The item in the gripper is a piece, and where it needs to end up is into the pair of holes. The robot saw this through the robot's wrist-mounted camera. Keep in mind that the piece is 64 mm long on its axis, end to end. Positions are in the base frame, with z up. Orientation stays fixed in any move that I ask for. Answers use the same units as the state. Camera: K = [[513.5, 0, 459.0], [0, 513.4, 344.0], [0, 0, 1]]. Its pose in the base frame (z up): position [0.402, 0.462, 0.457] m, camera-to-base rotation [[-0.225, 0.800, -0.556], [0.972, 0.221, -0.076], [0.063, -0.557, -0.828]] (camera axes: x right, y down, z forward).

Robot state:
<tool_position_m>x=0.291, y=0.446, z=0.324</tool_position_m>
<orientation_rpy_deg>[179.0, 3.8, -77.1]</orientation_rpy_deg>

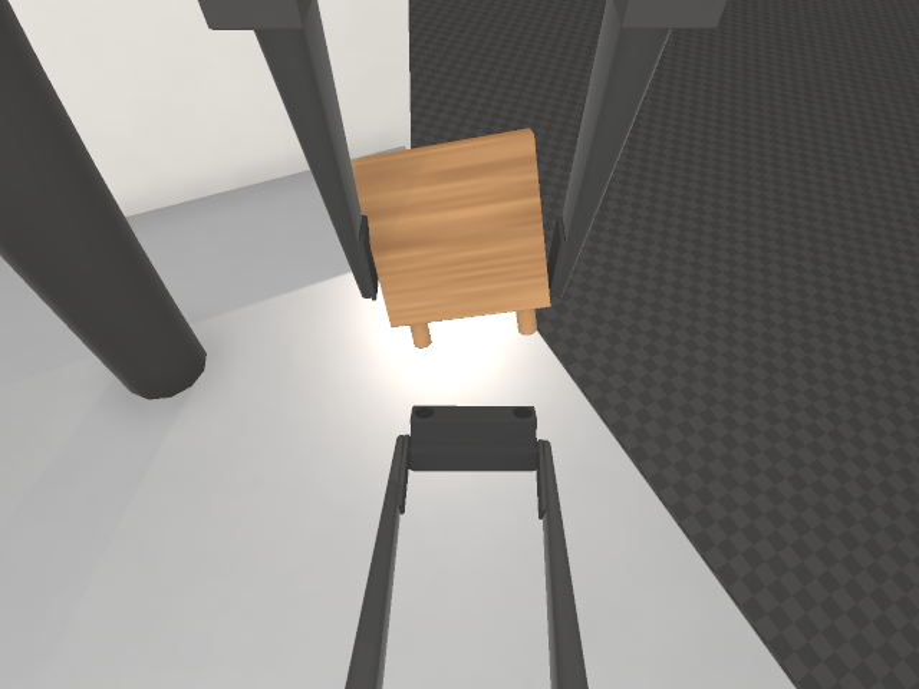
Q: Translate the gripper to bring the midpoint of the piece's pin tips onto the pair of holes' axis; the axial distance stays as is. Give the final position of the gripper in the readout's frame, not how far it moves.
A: x=0.291, y=0.446, z=0.324
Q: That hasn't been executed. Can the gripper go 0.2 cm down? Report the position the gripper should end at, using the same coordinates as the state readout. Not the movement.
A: x=0.291, y=0.446, z=0.322
